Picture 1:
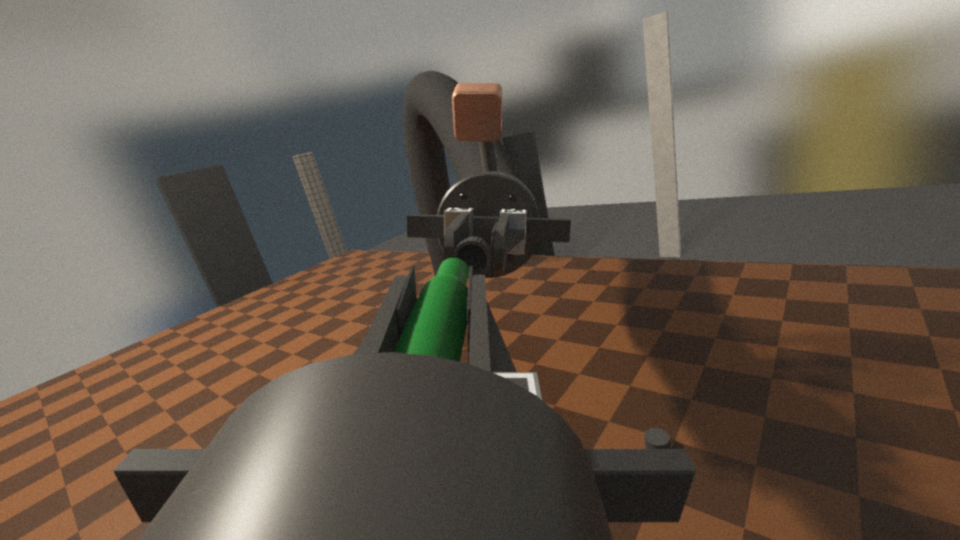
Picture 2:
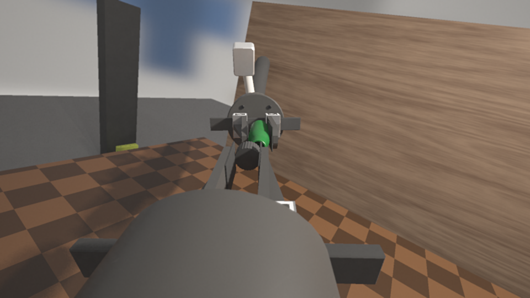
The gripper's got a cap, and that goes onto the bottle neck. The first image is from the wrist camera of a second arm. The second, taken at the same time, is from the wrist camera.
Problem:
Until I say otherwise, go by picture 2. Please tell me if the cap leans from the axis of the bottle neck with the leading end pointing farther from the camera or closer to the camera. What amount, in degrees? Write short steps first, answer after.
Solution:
If it were straight, the cap would be seen about 17° from end-on
It's seen about 28° from end-on
Its rear end leans 28 - 17 = 11° farther from the camera, so its leading end points closer to the camera
Answer: 11° closer
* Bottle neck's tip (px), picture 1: (454, 271)
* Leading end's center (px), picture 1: (471, 259)
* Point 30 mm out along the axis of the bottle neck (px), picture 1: (461, 246)
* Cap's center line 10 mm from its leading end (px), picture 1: (473, 254)
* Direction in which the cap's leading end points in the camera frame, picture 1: [-0.10, 0.26, -0.96]
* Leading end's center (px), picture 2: (248, 152)
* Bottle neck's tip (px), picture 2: (257, 147)
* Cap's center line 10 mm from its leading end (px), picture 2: (247, 158)
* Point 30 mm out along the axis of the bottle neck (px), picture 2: (256, 159)
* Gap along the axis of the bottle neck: 13.4 mm
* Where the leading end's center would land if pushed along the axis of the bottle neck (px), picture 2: (249, 147)
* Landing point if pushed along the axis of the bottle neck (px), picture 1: (468, 271)
